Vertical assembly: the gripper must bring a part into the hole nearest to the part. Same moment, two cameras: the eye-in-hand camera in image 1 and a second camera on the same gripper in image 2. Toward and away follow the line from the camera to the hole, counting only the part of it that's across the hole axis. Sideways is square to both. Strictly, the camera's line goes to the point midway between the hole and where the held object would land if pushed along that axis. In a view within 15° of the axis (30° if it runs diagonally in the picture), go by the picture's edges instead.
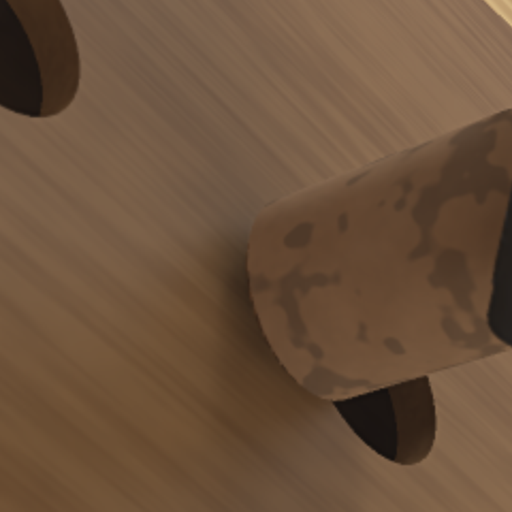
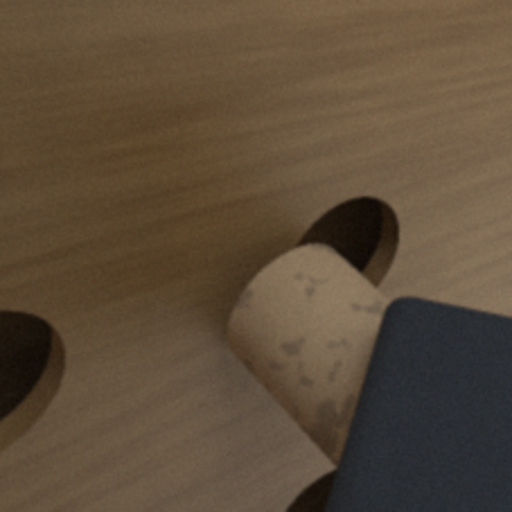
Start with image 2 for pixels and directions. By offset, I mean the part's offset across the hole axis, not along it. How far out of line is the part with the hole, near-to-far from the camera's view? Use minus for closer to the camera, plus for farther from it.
-4.0 mm

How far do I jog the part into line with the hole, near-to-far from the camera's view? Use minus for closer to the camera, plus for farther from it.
+4.0 mm

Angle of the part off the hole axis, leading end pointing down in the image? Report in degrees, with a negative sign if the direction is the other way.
-1

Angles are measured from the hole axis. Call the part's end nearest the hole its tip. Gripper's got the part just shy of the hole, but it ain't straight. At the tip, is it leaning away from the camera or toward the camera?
Toward

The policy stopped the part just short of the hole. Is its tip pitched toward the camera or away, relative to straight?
Its tip is pitched toward the camera.

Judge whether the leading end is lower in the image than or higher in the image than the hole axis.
Lower

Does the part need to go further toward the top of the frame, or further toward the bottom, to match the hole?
Further toward the top
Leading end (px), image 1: (305, 300)
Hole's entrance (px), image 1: (370, 363)
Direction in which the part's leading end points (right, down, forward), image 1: [-0.75, 0.31, 0.59]
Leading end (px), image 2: (283, 299)
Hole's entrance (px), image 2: (345, 258)
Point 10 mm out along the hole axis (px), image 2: (401, 304)
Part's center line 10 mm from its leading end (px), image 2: (344, 359)
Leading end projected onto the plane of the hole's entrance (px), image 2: (278, 294)
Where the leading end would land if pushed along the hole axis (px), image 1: (293, 307)
